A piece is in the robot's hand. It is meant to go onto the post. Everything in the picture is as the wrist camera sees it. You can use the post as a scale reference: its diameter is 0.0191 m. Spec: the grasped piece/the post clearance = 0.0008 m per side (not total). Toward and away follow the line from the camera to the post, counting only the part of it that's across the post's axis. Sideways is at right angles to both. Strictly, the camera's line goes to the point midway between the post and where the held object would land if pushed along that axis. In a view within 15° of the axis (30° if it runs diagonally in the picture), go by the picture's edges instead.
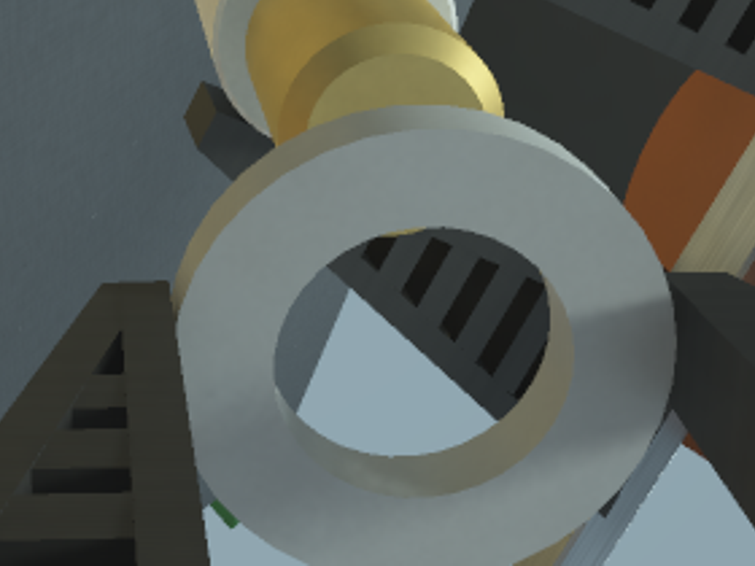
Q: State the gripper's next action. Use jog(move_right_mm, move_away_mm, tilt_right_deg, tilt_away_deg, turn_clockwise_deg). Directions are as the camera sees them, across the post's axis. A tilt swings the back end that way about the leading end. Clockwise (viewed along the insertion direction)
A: jog(6.0, -6.0, 0, 0, 0)
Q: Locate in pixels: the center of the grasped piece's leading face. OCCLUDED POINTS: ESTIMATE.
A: (407, 329)
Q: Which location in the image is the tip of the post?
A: (396, 140)
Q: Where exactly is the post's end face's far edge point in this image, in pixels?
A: (434, 214)
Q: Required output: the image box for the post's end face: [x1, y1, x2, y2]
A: [306, 53, 487, 224]
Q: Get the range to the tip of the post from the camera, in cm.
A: 11.4 cm
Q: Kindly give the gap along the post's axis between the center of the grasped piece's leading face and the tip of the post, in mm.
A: 15.6
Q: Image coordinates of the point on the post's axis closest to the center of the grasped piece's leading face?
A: (447, 225)
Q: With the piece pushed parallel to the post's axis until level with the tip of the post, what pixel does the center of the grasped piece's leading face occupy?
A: (362, 232)
